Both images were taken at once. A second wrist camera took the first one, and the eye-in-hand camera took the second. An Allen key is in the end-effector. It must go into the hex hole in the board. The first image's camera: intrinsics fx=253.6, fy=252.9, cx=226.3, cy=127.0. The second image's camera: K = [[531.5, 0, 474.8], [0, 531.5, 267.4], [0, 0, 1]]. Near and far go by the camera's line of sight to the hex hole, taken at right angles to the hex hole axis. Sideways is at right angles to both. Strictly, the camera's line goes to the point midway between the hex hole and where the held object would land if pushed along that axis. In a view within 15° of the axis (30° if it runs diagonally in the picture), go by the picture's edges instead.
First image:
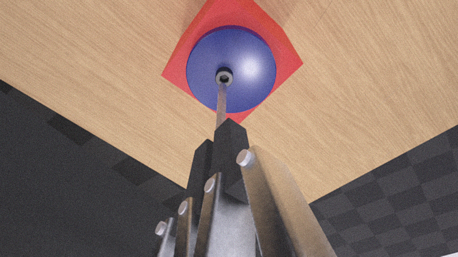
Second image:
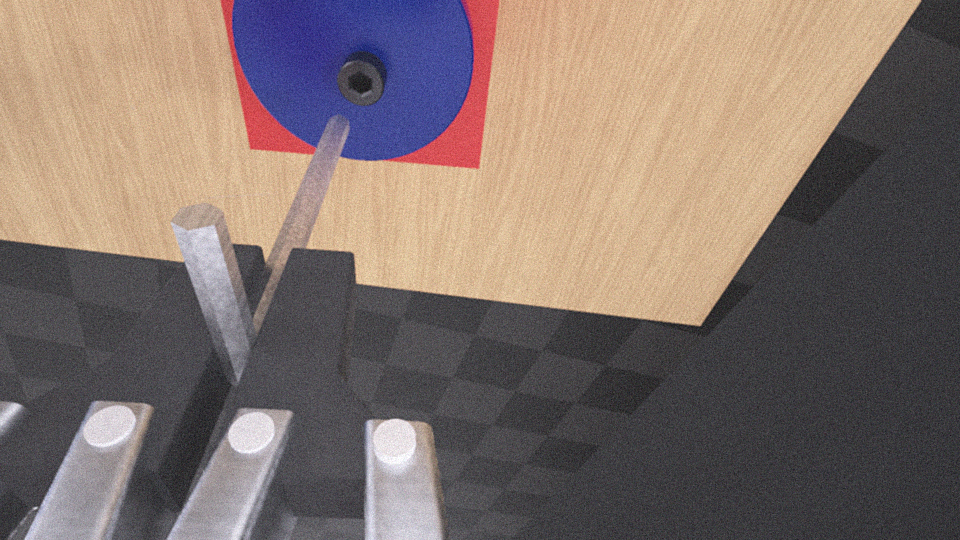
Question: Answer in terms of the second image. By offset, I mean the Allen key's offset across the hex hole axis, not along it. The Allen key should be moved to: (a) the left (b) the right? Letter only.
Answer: b
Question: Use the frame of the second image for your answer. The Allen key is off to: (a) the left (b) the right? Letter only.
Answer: a
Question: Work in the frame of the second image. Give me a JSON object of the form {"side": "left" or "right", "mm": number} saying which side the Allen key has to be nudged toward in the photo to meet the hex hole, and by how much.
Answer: {"side": "right", "mm": 1.1}
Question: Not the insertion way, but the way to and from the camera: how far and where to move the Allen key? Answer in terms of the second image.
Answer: 3.4 mm closer to the camera
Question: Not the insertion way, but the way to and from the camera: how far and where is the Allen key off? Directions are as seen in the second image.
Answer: 3.4 mm too far from the camera
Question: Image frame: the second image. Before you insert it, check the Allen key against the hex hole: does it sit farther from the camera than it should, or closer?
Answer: Farther
